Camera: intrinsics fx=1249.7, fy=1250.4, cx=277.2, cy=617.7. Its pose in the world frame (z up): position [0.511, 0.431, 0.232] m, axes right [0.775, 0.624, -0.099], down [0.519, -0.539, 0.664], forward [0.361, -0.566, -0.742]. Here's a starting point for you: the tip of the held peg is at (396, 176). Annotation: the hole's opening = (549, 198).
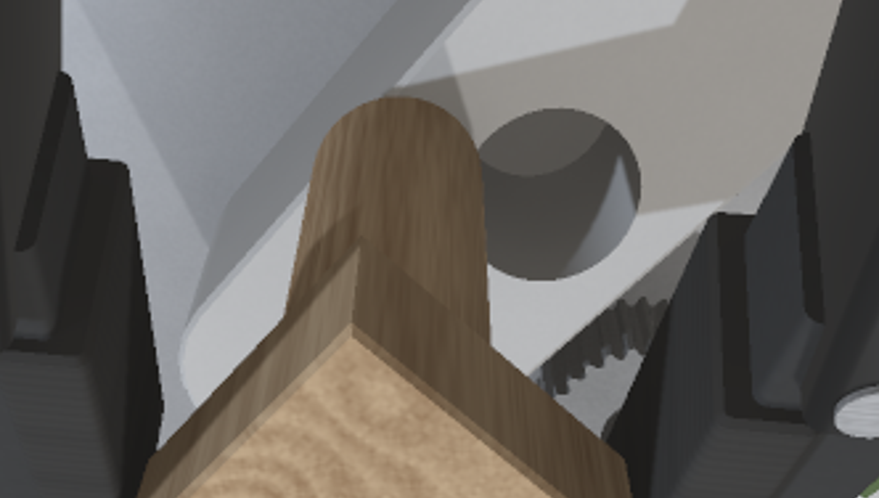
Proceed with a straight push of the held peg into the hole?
No. Move the held peg 17.7 mm right and 4.6 mm farther from the camera. Then guide it straight in.

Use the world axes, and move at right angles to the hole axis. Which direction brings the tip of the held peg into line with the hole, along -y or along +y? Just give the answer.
+y

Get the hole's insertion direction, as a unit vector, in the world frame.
[0.00, 0.00, -1.00]

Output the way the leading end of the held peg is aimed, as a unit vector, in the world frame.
[0.00, 0.00, -1.00]

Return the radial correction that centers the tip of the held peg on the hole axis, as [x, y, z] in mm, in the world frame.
[15.4, 9.8, 0.0]

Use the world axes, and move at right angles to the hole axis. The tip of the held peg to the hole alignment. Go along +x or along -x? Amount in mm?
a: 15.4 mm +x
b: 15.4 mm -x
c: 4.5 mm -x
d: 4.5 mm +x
a

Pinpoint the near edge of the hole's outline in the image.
(548, 108)

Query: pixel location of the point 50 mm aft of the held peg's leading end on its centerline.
(380, 401)

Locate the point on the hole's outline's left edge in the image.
(459, 207)

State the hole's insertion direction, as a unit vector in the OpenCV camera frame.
[0.10, -0.66, 0.74]

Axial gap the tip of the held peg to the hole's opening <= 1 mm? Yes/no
Yes

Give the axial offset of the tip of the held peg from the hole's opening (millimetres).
0.2 mm

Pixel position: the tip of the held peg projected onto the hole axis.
(549, 199)

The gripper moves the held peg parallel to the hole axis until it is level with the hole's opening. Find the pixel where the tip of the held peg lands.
(396, 175)
